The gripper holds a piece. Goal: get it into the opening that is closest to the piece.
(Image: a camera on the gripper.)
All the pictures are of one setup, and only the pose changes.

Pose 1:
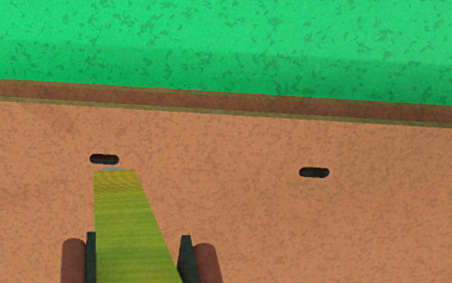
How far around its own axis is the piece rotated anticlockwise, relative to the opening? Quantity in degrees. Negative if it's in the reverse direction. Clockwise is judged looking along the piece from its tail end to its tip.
+7
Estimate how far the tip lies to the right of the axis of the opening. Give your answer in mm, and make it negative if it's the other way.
+1.6
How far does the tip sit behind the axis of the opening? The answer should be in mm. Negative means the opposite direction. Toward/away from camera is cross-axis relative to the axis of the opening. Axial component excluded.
-1.1
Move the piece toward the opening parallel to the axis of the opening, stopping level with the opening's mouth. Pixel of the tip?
x=111, y=154
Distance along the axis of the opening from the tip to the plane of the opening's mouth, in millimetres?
6.6 mm

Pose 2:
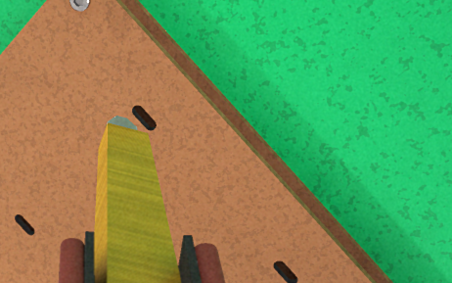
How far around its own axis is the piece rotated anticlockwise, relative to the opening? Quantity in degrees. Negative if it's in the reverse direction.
+26
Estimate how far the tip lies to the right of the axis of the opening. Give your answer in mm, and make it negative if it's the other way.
-2.5
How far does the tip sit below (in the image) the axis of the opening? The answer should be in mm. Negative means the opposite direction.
-2.4
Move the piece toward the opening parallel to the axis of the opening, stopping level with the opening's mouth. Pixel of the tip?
x=134, y=106
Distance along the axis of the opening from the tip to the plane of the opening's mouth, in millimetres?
9.9 mm

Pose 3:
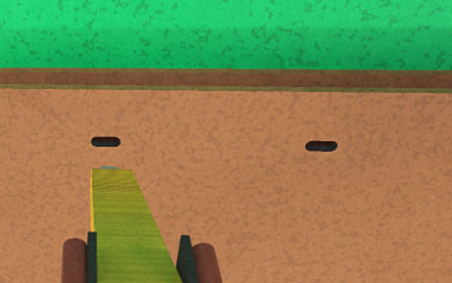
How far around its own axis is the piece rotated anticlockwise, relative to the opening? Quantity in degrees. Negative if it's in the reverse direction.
-3
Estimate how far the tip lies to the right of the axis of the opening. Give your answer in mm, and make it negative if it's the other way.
+0.9
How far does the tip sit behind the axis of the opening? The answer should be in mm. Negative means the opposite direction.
+1.0
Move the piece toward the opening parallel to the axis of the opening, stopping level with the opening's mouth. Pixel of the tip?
x=109, y=145
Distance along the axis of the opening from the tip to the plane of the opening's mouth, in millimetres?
9.9 mm

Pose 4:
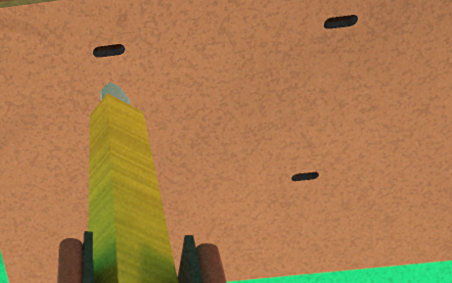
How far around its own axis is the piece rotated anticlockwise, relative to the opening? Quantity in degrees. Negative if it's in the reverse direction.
-37
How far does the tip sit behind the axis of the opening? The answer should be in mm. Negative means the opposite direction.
+1.8
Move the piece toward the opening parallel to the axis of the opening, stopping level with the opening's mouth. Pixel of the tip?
x=109, y=58
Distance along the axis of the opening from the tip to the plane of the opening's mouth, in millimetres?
10.0 mm

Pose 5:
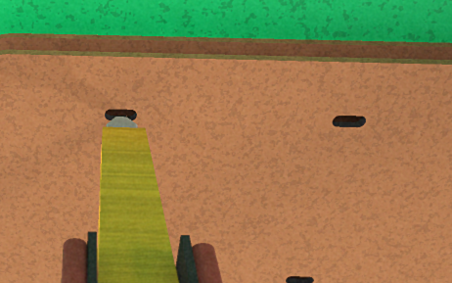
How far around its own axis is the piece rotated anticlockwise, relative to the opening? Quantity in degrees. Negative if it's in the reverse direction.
0
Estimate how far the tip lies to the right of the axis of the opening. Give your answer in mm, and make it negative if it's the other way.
0.0
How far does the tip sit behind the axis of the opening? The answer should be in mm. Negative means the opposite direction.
0.0
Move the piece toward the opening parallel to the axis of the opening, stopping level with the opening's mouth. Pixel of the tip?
x=120, y=115
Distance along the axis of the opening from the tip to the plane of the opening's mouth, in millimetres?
1.8 mm

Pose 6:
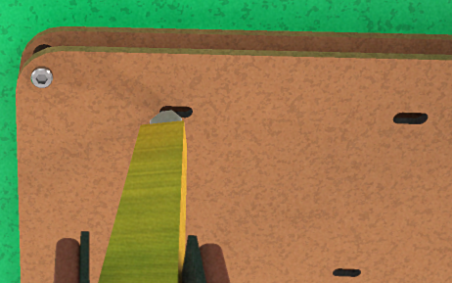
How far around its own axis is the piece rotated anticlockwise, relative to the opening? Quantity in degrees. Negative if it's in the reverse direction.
+14
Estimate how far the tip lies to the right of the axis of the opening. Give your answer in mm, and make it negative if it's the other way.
-1.8
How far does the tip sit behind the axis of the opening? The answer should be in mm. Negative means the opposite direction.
-0.6
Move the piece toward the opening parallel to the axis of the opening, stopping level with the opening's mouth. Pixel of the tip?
x=166, y=111
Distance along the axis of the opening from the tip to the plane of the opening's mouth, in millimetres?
0.8 mm

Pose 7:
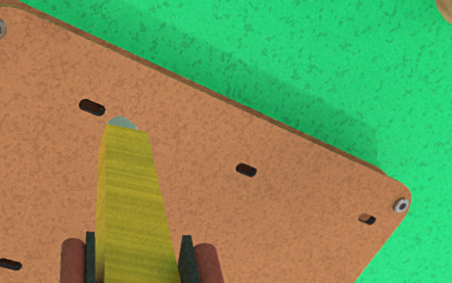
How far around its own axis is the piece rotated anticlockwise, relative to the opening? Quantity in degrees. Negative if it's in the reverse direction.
+16
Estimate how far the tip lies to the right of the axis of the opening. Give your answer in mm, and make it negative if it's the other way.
+2.6
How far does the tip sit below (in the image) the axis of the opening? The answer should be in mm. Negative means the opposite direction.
-1.3
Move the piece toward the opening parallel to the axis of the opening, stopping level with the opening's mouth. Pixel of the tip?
x=103, y=100
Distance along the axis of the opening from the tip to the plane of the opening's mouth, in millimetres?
10.6 mm
